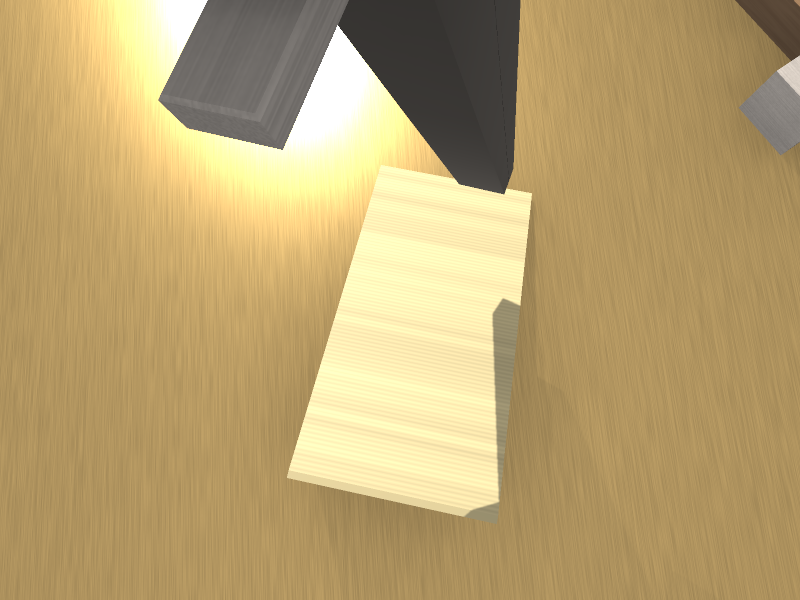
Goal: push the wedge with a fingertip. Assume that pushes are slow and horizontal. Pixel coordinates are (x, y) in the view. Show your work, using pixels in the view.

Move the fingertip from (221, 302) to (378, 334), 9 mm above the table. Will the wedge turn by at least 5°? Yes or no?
Center of mass: (418, 365)
Looking along the push, its line passes 8 mm left of the center of mass.
Pushing on the left turns it clockwise.
Answer: Yes
